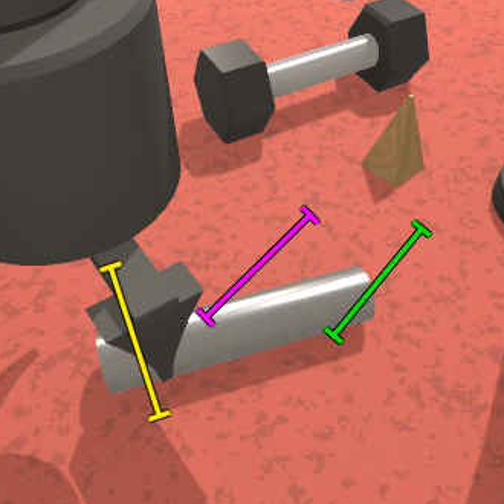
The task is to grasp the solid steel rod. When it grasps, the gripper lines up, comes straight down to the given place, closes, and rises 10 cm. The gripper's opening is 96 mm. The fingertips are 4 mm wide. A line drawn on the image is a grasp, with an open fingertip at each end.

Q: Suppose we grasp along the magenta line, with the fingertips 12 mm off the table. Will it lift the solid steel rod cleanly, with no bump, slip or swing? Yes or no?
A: No
